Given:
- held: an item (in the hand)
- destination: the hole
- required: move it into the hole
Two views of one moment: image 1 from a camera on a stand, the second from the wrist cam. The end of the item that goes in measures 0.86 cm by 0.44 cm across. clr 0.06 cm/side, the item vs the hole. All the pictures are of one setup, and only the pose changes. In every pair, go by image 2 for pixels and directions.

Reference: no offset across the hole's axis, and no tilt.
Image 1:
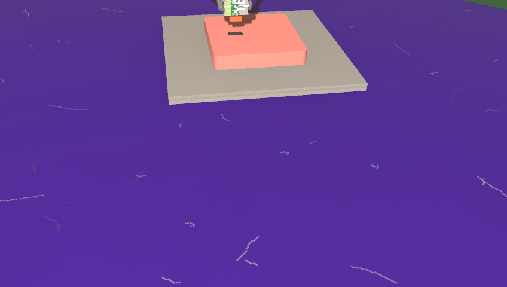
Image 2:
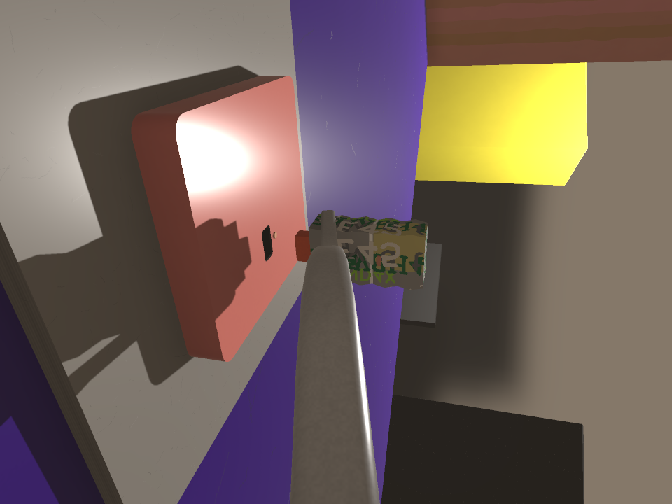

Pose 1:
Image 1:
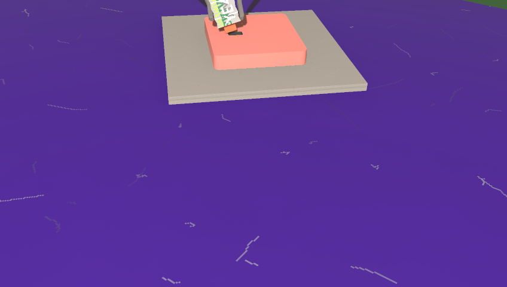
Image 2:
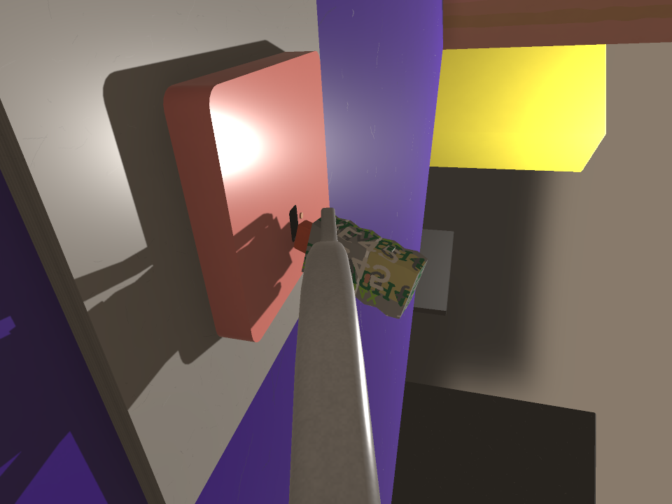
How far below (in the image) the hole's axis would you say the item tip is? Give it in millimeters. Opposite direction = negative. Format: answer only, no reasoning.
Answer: 2.9

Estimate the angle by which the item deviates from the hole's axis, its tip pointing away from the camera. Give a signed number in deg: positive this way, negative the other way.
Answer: 3

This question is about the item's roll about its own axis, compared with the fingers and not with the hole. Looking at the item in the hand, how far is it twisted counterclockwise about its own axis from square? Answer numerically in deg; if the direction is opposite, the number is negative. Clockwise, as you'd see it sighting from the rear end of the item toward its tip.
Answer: -2

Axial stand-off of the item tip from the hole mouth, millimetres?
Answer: 1.7 mm

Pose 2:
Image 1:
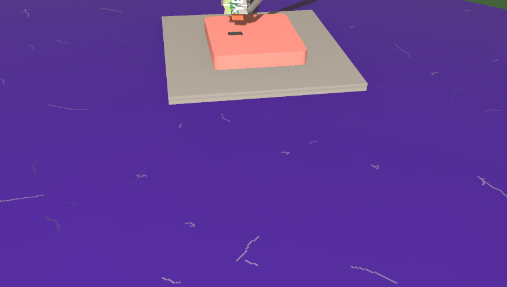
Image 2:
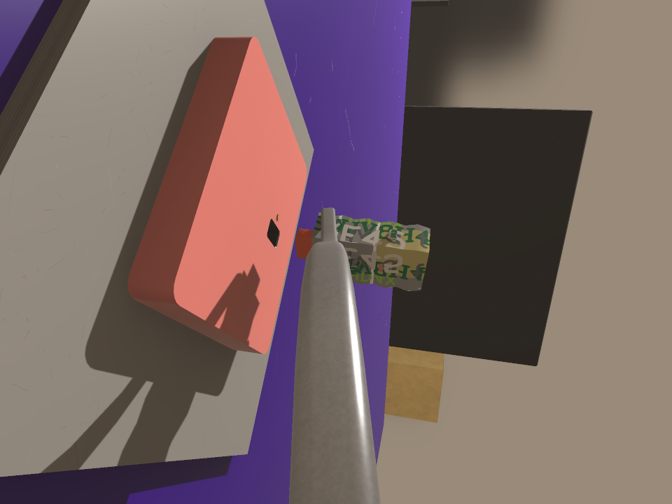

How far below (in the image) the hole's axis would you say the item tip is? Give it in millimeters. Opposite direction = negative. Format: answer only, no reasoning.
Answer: 2.2

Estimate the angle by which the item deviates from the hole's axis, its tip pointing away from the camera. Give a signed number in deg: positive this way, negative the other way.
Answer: -5

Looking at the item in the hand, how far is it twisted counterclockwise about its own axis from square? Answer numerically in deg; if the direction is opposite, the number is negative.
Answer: 17

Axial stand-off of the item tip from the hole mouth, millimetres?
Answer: 9.3 mm
